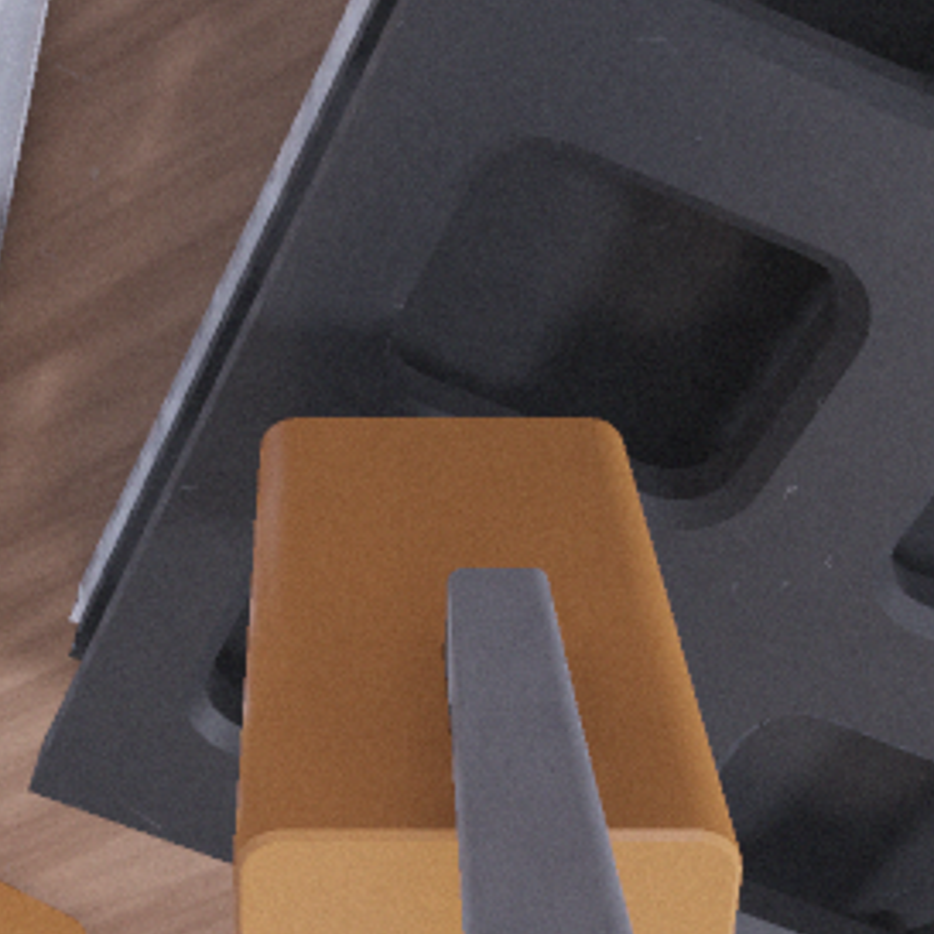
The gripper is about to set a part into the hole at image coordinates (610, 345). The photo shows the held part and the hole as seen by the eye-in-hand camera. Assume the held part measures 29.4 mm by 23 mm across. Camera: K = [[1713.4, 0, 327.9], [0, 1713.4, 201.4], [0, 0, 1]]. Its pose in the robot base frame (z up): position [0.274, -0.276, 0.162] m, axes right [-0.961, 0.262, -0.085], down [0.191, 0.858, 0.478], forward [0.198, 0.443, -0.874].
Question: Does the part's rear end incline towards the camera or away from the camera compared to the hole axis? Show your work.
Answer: If it were straight, the part would be seen about 39° from end-on
It's seen about 36° from end-on
Its rear end leans 39 - 36 = 3° towards the camera, so its tip points away from the camera
Answer: Towards
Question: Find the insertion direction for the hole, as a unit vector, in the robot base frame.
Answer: [0.00, 0.00, -1.00]
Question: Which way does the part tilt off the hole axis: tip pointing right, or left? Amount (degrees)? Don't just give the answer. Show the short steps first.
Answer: Tip at (438, 532)
10 mm back along its center line: (446, 608)
If it were straight, that would be at (435, 615)
The difference has a component of 11.5 px right
At about 12.79 px/mm, that's 11.5 / 12.79 = 0.9 mm
Its rear end leans asin(0.9 / 10) = 5° that way, so its tip points left
Answer: Left, 5 degrees
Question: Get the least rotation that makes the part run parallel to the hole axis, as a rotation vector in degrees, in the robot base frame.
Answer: [-2, 6, 0]
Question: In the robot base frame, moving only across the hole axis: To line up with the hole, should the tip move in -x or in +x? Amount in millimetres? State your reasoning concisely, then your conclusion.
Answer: Move right ≈ 15.0 mm, along [-0.98, 0.19, 0.00]
Move away from the camera ≈ -8.4 mm, along [0.19, 0.98, 0.00]
x: 15.0 × -0.98 + -8.4 × 0.19 = -16.3 mm
Answer: -x, 16.3 mm
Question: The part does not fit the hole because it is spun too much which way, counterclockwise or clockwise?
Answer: counterclockwise
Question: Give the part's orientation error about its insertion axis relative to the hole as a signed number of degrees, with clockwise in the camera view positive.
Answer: -23°
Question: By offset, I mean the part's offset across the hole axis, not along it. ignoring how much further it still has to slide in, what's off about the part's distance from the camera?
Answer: it's too far
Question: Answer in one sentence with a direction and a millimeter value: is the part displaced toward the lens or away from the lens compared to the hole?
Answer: It is displaced 8.4 mm away from the lens.
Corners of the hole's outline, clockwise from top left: (499, 137), (873, 294), (708, 531), (362, 393)
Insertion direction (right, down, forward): [0.08, -0.48, 0.87]
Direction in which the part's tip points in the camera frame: [0.00, -0.42, 0.91]
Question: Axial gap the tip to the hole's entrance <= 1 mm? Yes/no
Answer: No
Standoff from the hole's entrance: 15.0 mm
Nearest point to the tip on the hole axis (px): (621, 448)
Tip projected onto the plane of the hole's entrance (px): (443, 426)
